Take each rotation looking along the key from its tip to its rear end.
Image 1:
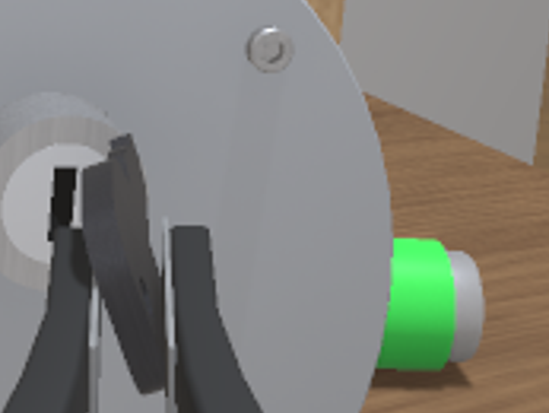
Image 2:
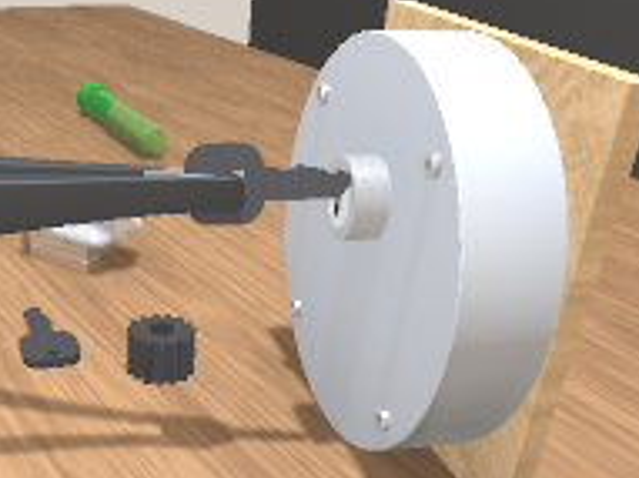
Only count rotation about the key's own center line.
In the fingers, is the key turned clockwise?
Yes
